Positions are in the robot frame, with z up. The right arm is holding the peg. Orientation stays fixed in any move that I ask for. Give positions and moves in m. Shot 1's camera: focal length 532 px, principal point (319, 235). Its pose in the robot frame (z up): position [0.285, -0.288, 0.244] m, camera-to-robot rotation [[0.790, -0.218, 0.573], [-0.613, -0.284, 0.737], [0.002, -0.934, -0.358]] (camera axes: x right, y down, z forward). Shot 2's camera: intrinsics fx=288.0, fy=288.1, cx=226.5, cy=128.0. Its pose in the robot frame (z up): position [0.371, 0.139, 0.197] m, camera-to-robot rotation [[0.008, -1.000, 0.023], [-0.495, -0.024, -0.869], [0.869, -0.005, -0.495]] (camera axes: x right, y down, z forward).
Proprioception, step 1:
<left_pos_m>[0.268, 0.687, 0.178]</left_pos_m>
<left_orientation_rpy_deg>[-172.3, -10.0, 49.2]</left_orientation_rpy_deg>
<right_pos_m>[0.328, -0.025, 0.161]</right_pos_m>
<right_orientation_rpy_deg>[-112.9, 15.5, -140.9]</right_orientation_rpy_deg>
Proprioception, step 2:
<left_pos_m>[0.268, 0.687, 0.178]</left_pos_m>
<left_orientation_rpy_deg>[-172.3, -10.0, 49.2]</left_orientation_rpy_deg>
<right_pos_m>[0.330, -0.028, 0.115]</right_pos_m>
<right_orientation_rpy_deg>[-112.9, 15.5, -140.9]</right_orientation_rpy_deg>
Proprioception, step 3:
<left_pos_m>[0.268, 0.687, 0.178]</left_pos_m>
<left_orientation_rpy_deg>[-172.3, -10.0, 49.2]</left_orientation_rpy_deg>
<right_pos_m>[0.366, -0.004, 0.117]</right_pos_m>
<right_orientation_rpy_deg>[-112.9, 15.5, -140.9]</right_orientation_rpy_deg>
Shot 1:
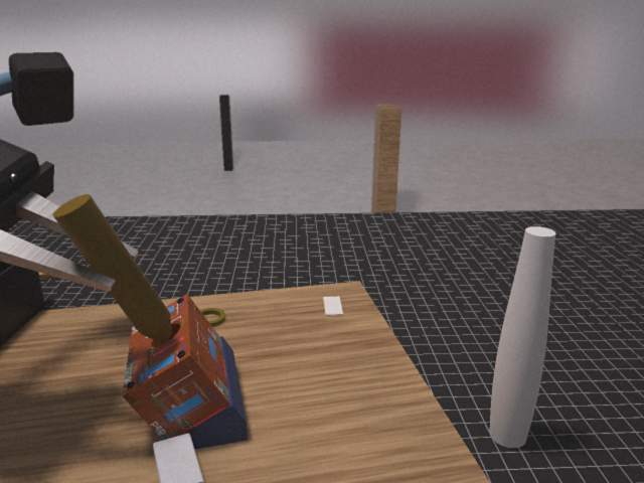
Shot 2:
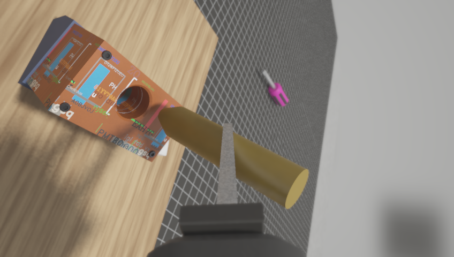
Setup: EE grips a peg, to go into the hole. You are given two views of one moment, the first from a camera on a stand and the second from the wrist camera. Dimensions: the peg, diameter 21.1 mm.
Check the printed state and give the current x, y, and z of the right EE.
[0.366, -0.004, 0.117]
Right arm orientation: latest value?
[-112.9, 15.5, -140.9]
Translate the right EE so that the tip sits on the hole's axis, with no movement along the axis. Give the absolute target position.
[0.369, 0.014, 0.115]
